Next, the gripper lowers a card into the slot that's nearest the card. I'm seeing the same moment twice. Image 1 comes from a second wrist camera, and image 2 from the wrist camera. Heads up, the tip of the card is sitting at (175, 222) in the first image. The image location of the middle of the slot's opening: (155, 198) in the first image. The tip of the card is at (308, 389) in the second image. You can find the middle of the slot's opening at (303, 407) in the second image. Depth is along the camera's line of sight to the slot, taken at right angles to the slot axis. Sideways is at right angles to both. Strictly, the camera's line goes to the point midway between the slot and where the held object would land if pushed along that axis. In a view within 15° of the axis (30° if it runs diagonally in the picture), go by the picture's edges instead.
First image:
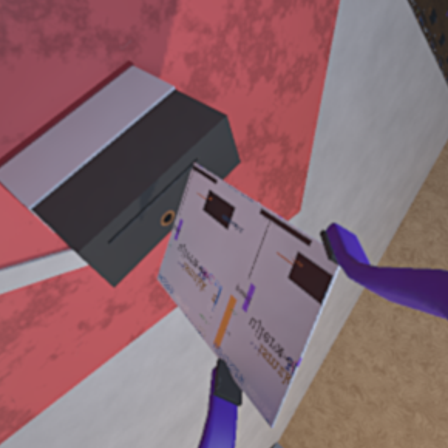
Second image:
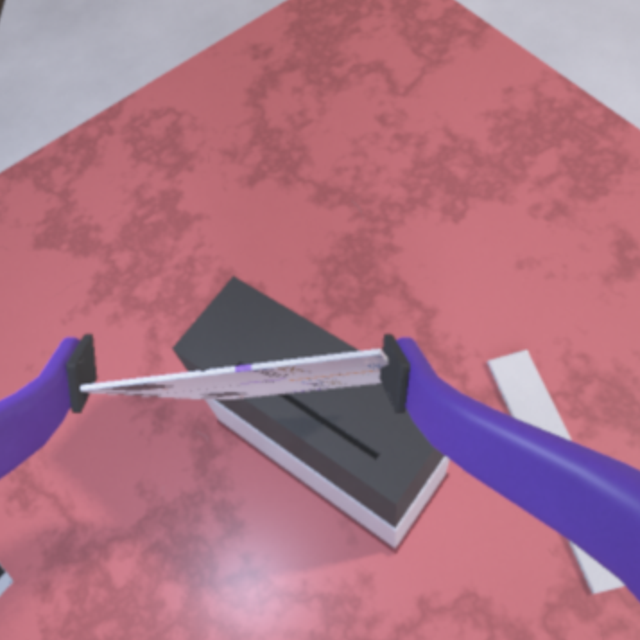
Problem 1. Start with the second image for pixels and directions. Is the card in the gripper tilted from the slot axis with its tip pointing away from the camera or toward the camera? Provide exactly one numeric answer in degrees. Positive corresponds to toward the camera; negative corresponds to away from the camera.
-18
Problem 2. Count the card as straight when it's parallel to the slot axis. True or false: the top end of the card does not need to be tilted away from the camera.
False
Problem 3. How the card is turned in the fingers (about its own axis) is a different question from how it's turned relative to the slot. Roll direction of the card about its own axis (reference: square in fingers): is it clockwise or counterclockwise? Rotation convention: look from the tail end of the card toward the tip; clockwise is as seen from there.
counterclockwise
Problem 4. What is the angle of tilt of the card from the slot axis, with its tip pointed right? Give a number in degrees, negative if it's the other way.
10
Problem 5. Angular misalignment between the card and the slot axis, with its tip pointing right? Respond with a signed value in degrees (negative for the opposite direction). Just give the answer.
10
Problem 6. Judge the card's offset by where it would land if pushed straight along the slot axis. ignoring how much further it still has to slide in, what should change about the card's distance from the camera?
make it farther
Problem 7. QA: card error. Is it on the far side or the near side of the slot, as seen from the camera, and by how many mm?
Near side, 1.3 mm
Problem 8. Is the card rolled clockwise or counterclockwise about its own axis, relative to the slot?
counterclockwise
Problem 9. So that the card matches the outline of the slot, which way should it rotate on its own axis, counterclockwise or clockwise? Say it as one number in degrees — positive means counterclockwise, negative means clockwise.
-40
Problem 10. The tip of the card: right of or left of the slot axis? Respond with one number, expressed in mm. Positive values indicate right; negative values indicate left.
3.0
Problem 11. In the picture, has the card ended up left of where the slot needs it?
No
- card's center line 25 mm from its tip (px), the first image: (202, 247)
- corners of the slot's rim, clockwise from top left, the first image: (109, 240), (196, 158), (198, 160), (111, 243)
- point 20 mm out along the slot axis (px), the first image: (185, 220)
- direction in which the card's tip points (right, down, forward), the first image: [-0.54, -0.35, 0.76]
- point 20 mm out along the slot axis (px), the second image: (295, 382)
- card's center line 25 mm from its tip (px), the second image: (290, 386)
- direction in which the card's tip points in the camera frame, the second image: [0.28, 0.10, 0.95]
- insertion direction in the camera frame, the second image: [0.21, 0.44, 0.88]
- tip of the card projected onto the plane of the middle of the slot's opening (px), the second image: (313, 408)
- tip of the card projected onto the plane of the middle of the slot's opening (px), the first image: (152, 205)
